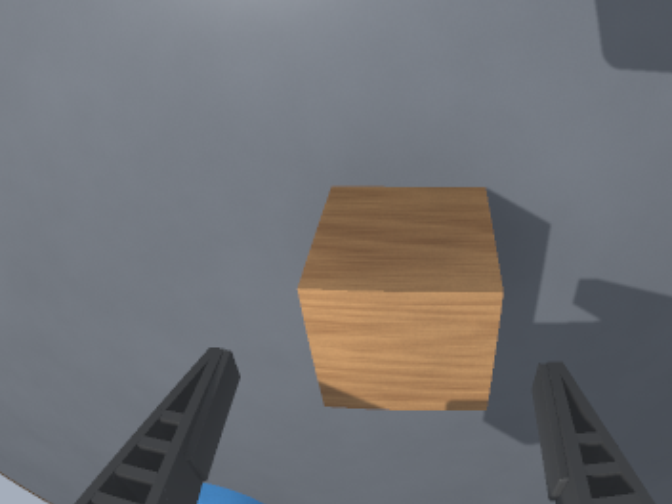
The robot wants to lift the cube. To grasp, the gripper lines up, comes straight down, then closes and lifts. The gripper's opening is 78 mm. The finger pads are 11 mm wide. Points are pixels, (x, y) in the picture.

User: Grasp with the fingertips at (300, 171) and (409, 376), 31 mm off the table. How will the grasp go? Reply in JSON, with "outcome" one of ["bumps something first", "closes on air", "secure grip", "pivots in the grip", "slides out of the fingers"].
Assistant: {"outcome": "secure grip"}
